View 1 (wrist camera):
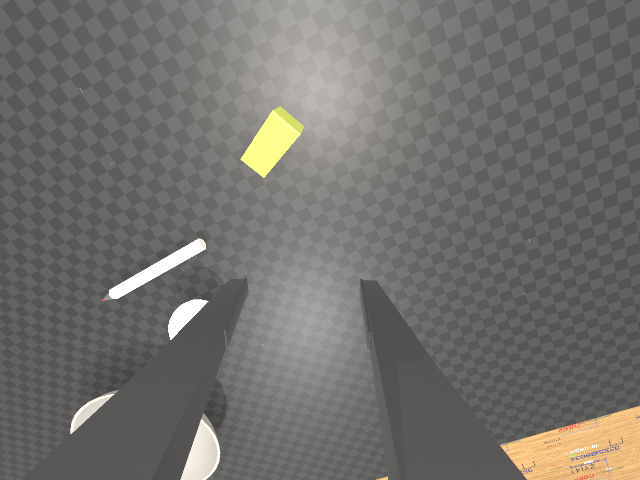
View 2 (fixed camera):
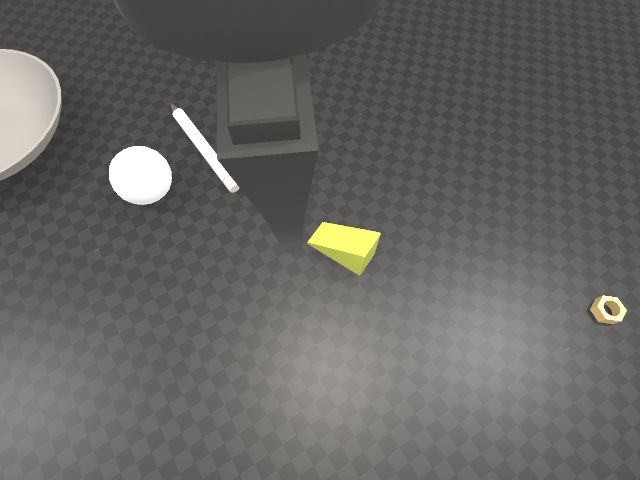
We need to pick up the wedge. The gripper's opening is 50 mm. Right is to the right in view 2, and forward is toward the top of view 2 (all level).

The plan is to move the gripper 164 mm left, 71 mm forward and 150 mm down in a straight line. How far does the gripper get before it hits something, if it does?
About 178 mm
